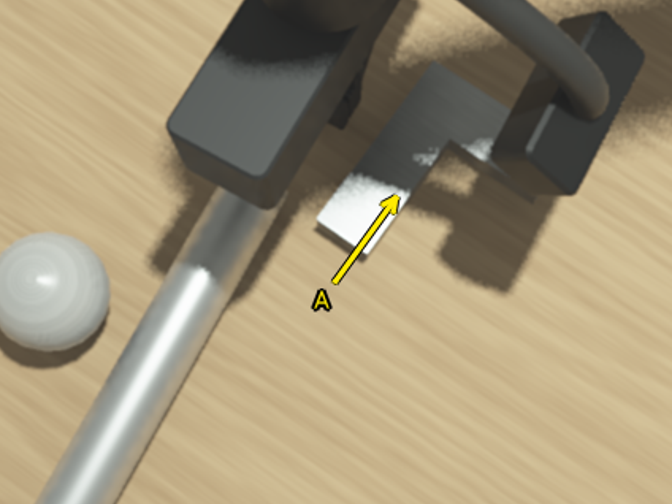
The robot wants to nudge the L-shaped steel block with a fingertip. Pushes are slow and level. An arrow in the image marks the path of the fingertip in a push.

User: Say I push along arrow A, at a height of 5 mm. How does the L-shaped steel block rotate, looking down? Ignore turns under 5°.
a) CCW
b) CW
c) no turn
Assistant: c
